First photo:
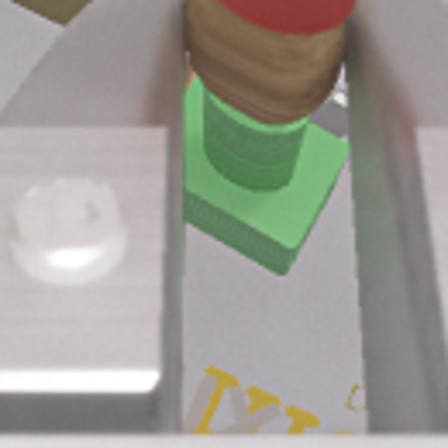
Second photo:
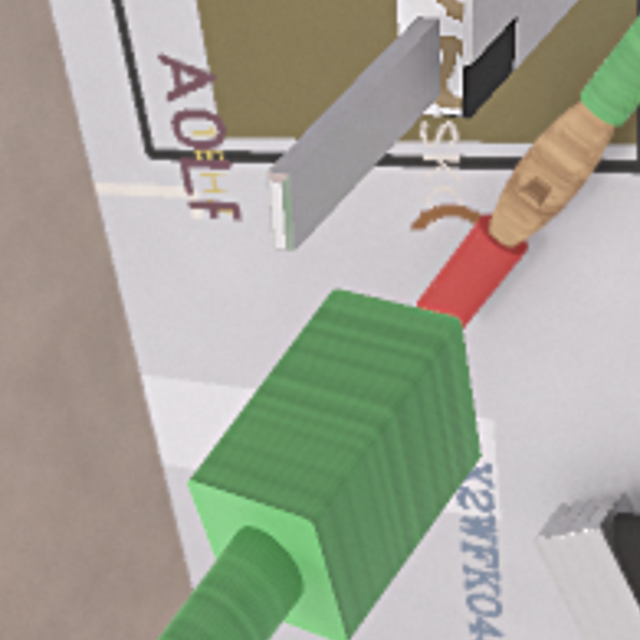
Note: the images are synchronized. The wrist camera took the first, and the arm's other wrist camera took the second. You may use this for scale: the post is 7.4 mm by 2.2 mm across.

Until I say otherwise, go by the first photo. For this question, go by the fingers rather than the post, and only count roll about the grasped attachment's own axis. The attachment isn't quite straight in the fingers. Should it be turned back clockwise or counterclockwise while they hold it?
It should be turned back counterclockwise, 30 degrees.
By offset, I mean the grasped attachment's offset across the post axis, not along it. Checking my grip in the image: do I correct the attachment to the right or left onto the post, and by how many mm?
Right, 15 mm
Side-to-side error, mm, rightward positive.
-15 mm
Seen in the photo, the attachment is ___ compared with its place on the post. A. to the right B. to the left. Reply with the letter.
B
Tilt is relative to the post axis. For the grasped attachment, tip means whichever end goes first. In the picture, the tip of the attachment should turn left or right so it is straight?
left
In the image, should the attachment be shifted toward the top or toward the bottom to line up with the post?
Toward the top
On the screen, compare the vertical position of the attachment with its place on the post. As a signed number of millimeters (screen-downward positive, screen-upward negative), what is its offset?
+10 mm
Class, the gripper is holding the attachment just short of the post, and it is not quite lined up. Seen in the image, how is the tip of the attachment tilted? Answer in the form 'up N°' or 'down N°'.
down 11°
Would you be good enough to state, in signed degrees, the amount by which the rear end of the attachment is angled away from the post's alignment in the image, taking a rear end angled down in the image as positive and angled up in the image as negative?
-11°
